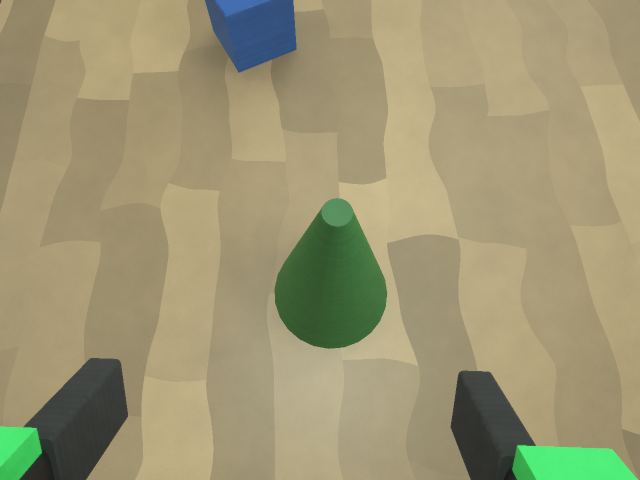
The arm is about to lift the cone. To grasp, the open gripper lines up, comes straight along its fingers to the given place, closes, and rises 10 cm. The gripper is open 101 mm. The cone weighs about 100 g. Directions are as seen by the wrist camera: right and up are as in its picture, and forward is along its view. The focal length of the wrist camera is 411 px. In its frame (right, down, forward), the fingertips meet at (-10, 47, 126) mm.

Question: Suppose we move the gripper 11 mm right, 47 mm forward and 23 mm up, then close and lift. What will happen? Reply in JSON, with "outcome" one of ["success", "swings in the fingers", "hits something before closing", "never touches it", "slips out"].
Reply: {"outcome": "slips out"}

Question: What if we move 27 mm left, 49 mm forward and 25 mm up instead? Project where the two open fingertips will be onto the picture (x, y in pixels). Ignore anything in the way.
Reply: (116, 288) and (352, 295)

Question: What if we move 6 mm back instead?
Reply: (115, 396) and (461, 408)

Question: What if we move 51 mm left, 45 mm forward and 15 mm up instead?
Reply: (52, 313) and (294, 321)

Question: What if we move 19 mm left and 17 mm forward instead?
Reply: (95, 370) and (383, 380)
